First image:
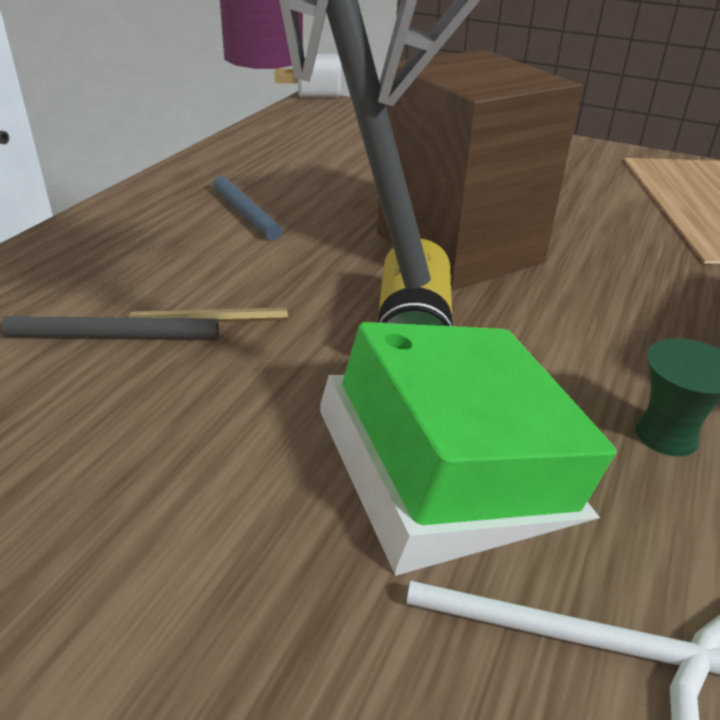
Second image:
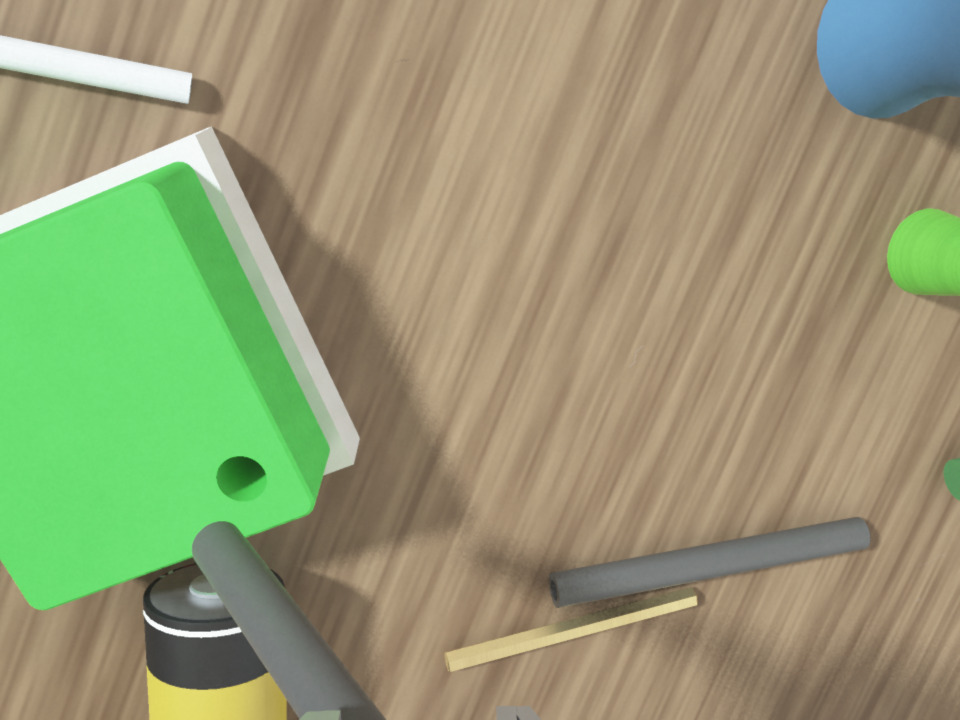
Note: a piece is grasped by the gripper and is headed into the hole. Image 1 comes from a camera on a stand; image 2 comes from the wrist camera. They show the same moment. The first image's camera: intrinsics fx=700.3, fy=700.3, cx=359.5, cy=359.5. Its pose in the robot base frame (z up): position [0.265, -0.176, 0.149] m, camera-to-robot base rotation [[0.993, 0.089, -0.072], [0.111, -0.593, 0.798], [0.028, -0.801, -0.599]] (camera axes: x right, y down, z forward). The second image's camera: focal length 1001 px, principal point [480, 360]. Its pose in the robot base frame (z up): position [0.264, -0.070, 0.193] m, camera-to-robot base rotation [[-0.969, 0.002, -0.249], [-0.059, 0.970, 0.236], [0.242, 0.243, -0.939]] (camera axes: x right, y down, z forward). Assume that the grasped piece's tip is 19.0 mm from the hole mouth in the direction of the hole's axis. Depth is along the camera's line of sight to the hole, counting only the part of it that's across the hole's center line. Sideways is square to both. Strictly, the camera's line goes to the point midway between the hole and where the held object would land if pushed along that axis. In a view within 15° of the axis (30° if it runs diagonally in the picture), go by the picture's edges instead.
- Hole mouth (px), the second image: [241, 479]
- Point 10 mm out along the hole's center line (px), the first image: [408, 311]
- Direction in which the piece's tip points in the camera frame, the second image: [-0.53, -0.31, 0.79]
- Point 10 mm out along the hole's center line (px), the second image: [228, 507]
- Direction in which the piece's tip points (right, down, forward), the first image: [0.28, 0.83, 0.48]
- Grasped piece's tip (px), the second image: [216, 544]
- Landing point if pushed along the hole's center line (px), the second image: [243, 486]

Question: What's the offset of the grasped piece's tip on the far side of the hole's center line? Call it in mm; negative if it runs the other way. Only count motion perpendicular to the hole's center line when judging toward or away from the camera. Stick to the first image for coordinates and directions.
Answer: +1.3
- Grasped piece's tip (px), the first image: [417, 281]
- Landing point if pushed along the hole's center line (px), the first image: [398, 339]
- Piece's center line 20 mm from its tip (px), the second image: [265, 612]
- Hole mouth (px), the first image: [398, 341]
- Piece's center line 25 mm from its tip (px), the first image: [394, 196]

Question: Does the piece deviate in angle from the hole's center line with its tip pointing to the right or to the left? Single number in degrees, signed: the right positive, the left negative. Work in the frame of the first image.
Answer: +31

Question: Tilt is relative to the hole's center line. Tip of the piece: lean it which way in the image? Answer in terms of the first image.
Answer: Left
